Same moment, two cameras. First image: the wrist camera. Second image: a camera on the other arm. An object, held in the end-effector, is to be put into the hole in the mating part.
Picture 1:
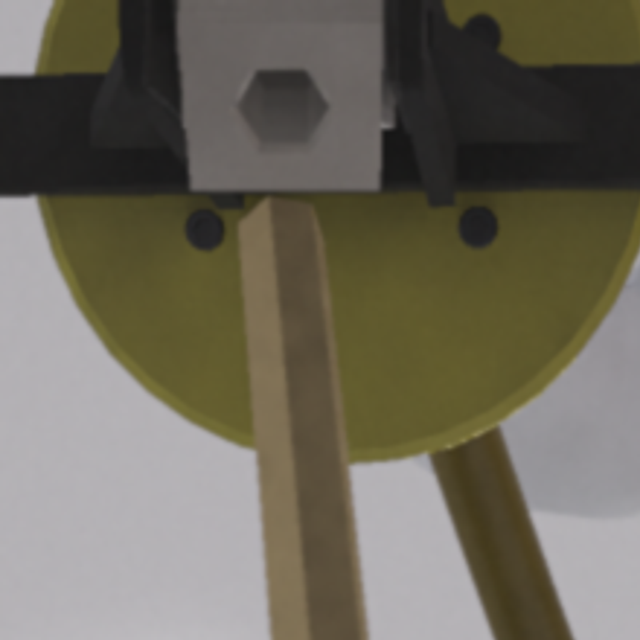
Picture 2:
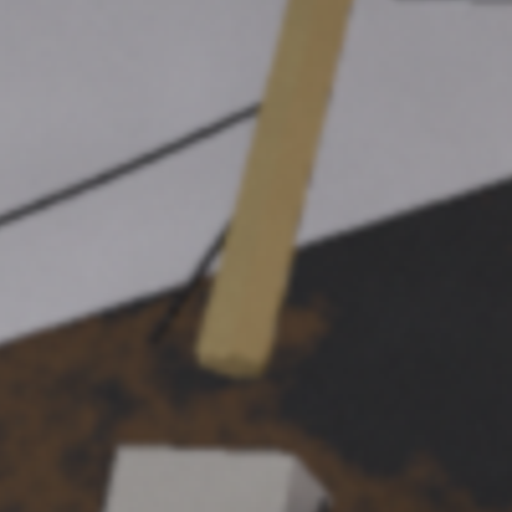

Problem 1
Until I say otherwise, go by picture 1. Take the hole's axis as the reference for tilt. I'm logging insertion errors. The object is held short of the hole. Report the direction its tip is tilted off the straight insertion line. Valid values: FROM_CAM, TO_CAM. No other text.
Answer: TO_CAM
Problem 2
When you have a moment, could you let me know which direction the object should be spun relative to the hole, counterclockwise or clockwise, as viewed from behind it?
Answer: Counterclockwise
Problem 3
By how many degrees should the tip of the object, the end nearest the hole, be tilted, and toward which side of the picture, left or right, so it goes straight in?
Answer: 5° to the right
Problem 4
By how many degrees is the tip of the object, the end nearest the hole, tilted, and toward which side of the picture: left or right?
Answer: 5° to the left
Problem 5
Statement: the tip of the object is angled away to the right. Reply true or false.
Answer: false
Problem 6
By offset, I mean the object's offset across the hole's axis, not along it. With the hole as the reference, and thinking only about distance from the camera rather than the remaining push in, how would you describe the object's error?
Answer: Further from the camera than the target
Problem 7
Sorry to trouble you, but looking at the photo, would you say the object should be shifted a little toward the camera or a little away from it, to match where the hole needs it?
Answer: toward
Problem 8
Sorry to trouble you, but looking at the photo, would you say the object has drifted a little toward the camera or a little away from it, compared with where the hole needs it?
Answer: away
